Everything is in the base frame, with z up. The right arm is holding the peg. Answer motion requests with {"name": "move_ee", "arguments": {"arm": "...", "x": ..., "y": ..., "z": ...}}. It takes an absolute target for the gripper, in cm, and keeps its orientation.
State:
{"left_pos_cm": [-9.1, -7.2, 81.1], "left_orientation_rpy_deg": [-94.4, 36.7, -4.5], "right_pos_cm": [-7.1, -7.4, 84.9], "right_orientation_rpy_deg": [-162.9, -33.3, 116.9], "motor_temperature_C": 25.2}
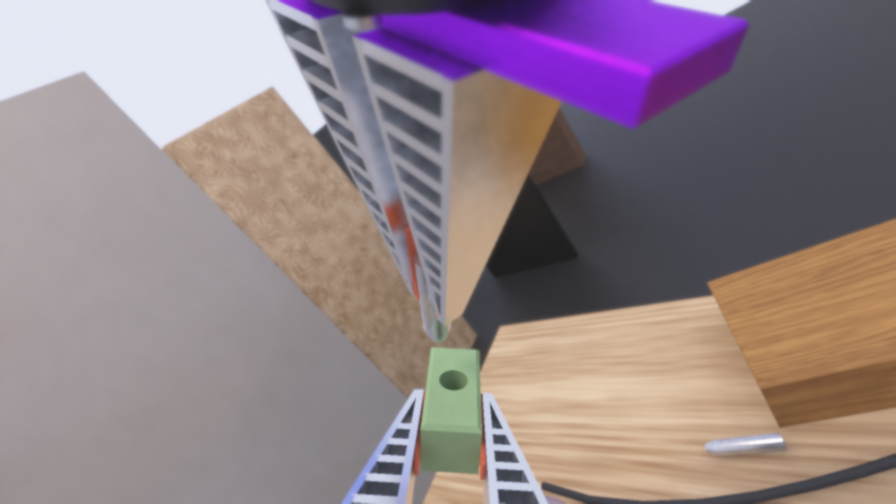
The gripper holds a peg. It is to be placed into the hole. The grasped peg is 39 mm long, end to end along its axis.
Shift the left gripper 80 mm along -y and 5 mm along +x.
{"name": "move_ee", "arguments": {"arm": "left", "x": -8.6, "y": -15.2, "z": 81.1}}

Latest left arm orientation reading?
[-94.4, 36.7, -4.5]
